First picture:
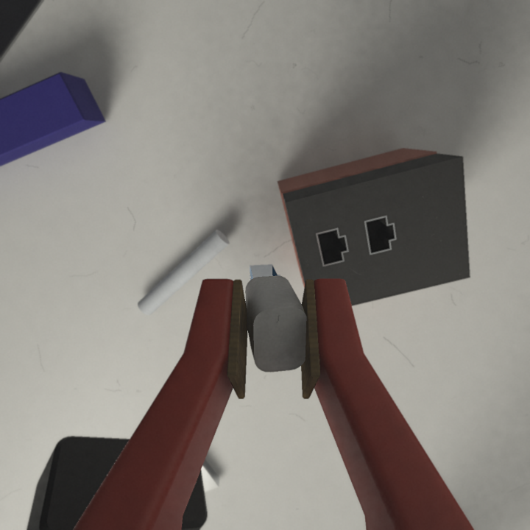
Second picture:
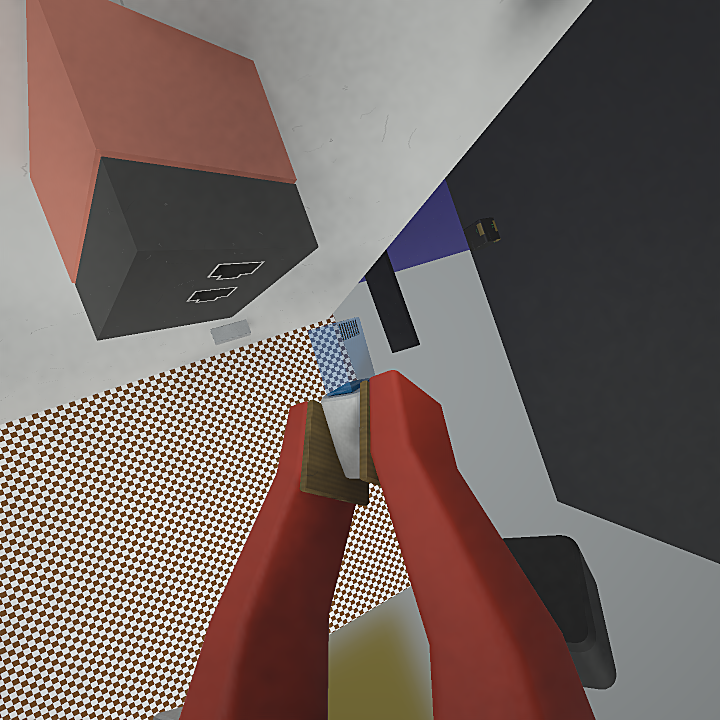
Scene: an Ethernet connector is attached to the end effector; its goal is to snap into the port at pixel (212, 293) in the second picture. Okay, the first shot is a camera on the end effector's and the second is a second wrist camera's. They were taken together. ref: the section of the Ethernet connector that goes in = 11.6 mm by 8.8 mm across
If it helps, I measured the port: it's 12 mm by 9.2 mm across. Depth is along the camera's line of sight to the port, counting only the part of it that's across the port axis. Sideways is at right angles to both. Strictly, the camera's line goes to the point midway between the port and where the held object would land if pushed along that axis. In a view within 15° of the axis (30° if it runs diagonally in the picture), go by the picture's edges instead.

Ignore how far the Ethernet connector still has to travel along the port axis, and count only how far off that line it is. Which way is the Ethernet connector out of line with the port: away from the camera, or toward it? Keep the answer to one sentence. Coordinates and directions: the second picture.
It is out of line toward the camera.

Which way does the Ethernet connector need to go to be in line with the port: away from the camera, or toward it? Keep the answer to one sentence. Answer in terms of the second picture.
It needs to go away from the camera.

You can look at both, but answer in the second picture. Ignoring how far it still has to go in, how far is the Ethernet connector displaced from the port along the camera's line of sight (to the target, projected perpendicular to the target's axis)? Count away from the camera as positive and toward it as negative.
-33.8 mm

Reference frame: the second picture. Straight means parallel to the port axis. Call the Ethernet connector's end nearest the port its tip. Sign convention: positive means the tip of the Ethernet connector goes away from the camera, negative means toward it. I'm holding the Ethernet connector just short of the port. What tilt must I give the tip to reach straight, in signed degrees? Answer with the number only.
7

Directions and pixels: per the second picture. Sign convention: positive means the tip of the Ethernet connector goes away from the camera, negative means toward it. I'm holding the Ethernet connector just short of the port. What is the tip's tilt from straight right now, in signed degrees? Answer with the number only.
-7

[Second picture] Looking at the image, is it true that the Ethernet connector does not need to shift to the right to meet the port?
Yes

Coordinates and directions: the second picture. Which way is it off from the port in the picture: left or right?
Right

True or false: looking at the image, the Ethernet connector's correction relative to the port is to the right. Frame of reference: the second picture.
False

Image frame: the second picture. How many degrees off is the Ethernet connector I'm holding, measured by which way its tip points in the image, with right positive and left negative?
3°
